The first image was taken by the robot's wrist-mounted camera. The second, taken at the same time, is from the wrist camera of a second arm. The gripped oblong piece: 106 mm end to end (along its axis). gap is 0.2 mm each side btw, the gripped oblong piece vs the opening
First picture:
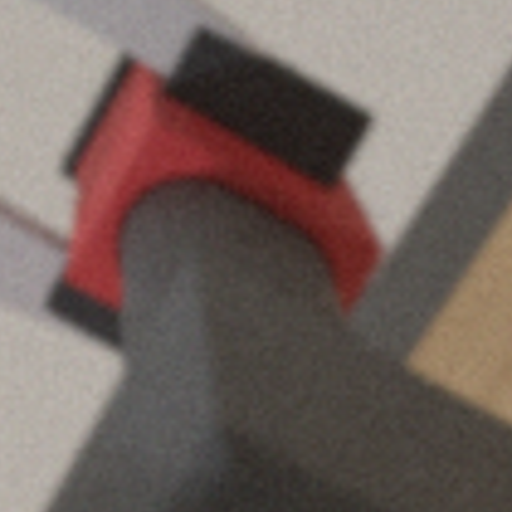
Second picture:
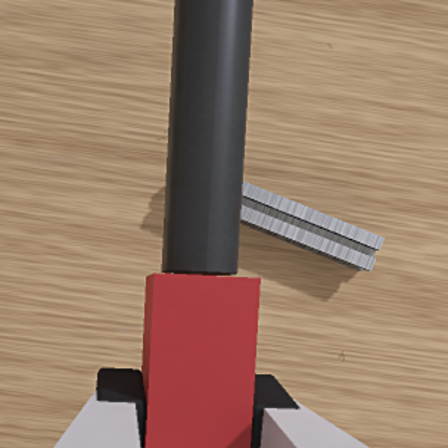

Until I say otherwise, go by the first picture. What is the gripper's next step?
It's lined up and straight, so slide it straight in.

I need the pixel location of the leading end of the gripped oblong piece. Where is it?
(225, 267)

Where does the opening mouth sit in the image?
(226, 265)

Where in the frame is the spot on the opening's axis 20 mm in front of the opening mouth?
(237, 322)

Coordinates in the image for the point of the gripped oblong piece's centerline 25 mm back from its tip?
(240, 341)

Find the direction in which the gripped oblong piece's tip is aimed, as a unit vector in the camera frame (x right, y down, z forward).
[0.00, -0.31, 0.95]

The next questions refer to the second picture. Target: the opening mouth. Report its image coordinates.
(197, 277)

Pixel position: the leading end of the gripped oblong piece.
(198, 273)

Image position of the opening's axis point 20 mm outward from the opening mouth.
(204, 145)

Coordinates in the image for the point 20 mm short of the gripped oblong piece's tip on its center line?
(205, 141)

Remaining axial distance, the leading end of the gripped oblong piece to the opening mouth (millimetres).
0.6 mm

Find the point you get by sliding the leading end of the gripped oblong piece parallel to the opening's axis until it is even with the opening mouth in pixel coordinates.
(197, 277)

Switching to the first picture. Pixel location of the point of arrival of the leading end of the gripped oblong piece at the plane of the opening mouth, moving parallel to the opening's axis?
(225, 265)
